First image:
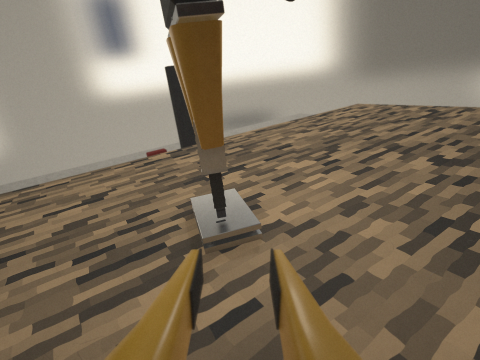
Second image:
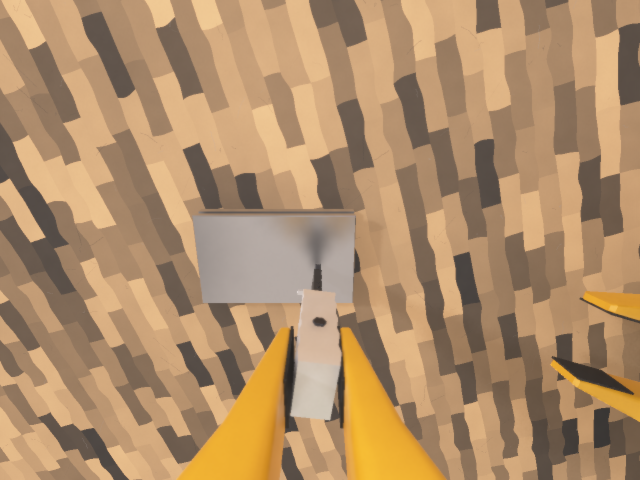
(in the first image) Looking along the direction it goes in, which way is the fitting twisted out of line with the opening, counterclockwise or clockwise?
It's twisted 8° clockwise out of line.
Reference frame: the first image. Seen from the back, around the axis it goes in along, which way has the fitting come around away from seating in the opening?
Clockwise
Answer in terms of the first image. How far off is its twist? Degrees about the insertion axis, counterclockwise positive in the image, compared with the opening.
-8
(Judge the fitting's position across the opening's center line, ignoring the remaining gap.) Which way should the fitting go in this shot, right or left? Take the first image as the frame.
It should go left.
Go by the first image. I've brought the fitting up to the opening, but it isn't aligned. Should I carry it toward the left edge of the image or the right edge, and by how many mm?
The left edge, 1.3 mm
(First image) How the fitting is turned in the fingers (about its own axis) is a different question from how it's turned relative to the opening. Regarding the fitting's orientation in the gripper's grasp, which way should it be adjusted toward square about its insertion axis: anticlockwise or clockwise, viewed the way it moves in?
Anticlockwise
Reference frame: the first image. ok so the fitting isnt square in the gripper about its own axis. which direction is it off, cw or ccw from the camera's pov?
cw
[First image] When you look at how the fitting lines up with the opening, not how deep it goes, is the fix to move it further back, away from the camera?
No
